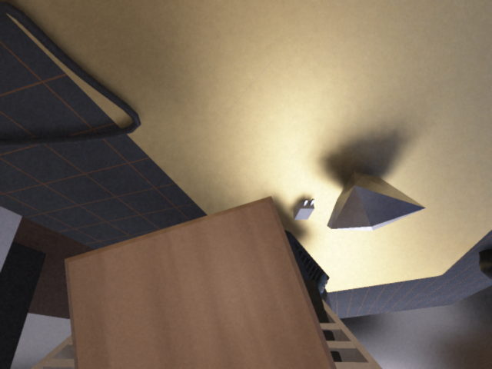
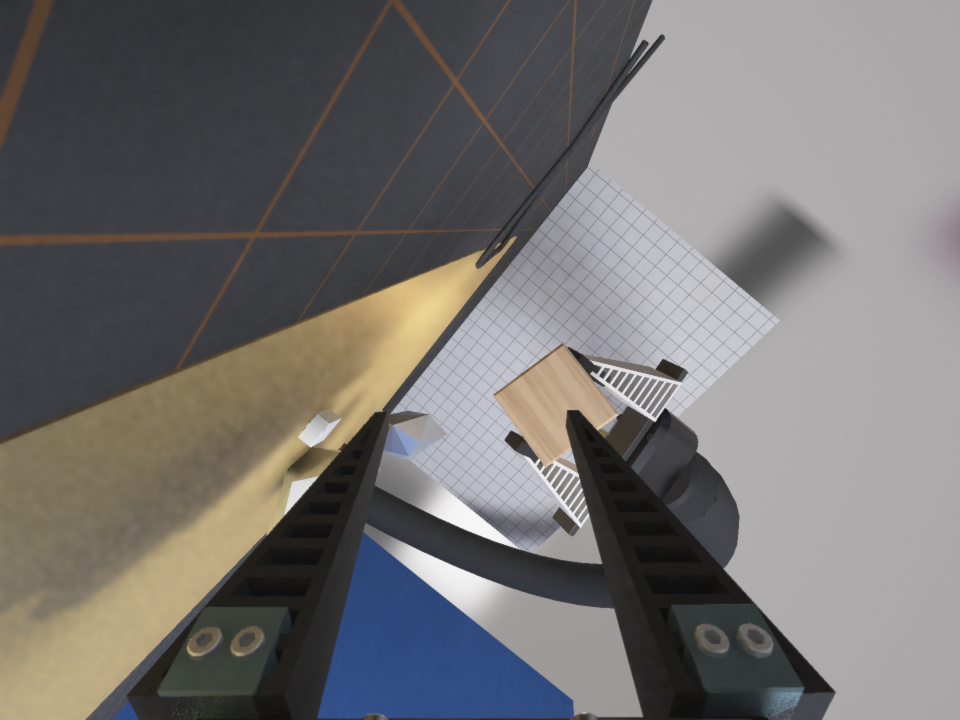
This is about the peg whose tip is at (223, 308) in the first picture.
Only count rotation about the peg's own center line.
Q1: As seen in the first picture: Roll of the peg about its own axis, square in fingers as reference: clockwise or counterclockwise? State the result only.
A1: counterclockwise
